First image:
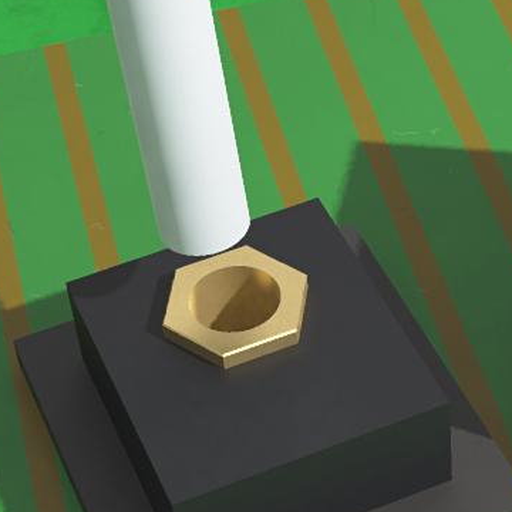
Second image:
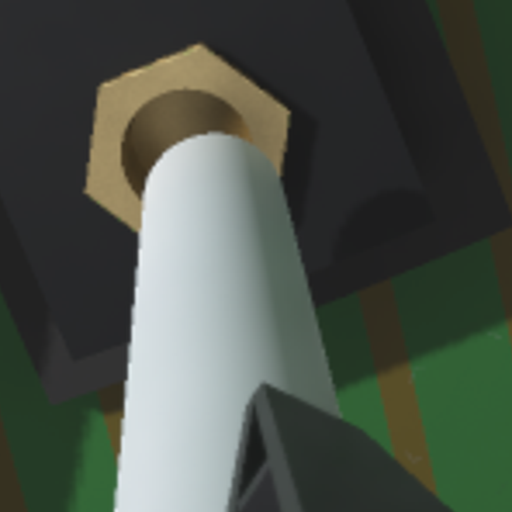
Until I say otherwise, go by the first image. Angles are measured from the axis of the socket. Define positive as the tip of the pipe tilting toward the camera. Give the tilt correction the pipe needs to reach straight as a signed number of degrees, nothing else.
-4

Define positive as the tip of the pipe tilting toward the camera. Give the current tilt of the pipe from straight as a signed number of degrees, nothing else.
4

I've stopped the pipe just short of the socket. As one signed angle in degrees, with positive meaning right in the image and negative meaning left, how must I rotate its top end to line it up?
3°

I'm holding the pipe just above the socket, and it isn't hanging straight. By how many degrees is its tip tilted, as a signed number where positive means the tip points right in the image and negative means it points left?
3°

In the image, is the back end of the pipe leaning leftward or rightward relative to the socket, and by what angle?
Leftward, 3°

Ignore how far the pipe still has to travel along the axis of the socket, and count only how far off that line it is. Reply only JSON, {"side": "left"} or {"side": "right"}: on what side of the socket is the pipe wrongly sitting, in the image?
{"side": "left"}

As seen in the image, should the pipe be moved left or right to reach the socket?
Right

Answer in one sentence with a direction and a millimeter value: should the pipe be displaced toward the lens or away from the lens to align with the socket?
It should be displaced 4.0 mm toward the lens.

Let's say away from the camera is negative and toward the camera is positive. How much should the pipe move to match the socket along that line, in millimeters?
+4.0 mm

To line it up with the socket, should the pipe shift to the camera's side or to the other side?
the camera's side
